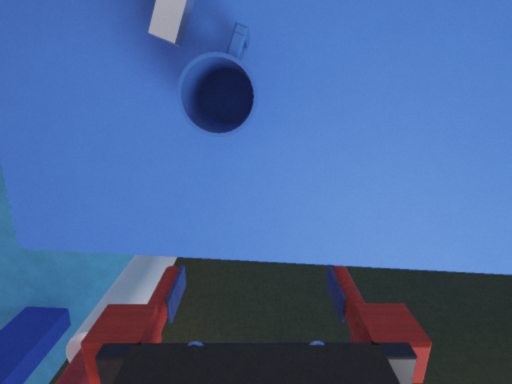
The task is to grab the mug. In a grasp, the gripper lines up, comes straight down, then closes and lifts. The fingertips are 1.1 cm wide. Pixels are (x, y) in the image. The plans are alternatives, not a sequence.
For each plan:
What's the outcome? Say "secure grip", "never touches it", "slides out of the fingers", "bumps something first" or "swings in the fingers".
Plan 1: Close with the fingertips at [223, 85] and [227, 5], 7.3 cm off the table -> secure grip
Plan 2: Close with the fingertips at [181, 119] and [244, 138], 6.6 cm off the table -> slides out of the fingers
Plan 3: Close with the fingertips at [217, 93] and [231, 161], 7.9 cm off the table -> secure grip
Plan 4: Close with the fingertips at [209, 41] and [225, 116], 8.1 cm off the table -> secure grip
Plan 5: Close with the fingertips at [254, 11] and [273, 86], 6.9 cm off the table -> never touches it
